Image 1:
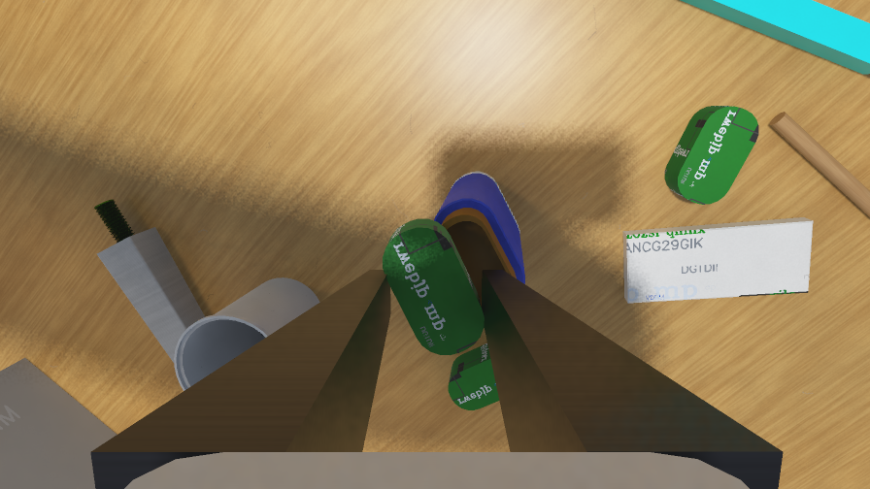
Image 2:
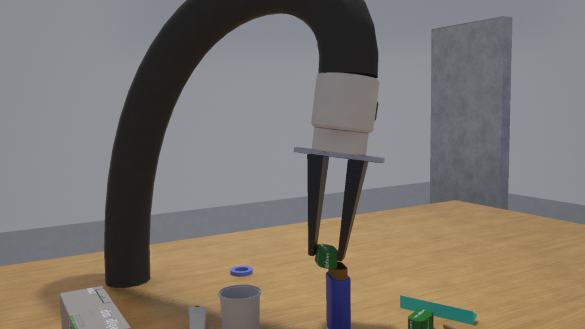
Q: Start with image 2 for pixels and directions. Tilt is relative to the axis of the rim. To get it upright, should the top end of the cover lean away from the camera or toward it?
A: toward
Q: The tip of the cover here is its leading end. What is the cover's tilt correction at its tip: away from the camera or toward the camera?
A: The tip needs 3° away from the camera.
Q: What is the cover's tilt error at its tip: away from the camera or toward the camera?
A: The tip is off by 3° toward the camera.
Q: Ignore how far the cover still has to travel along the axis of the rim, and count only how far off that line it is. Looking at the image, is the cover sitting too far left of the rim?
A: Yes
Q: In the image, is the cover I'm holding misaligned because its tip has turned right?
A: No
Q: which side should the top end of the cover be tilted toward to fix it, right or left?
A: left
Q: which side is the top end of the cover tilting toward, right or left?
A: right
